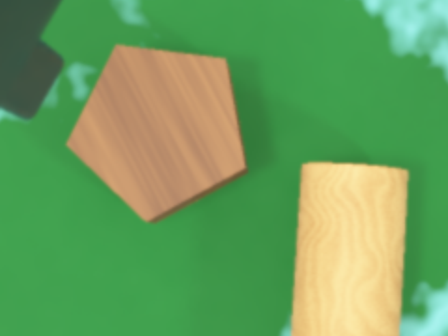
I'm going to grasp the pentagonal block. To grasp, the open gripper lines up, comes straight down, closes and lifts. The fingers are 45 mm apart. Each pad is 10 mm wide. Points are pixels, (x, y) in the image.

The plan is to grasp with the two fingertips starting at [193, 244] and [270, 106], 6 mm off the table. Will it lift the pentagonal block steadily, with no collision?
No
